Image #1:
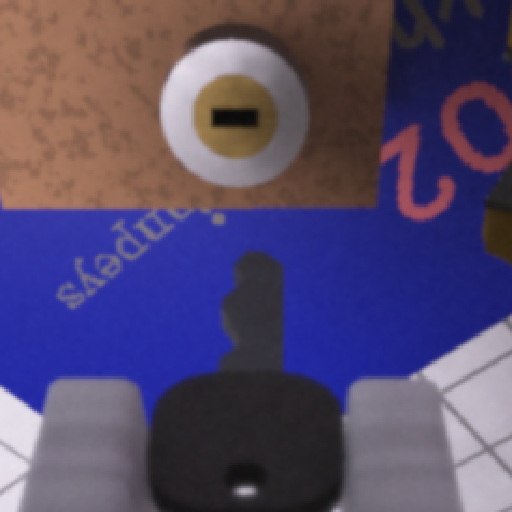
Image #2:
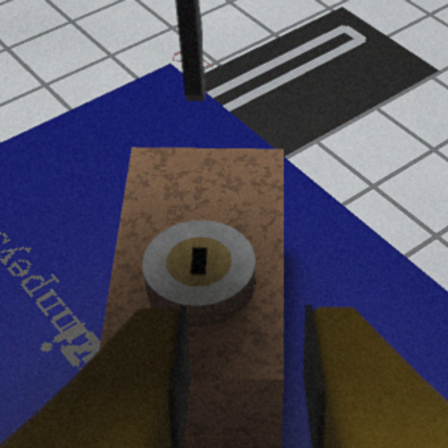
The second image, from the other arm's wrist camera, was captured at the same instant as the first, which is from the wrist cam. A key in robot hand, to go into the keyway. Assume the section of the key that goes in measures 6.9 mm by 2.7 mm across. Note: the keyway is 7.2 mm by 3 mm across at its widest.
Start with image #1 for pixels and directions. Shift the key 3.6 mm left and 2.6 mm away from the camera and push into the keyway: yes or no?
Yes. It's already straight, so go ahead.
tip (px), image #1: (255, 260)
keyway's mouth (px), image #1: (235, 117)
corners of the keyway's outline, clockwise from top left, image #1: (210, 107), (258, 107), (259, 127), (211, 127)
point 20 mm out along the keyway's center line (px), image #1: (230, 184)
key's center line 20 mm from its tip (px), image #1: (250, 370)
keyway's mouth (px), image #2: (198, 261)
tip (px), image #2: (196, 97)
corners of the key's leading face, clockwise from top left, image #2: (188, 93), (205, 93), (204, 101), (187, 101)
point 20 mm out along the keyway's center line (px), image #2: (192, 186)
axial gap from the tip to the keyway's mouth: 42.3 mm
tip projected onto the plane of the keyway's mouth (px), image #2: (209, 276)
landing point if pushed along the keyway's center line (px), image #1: (260, 102)
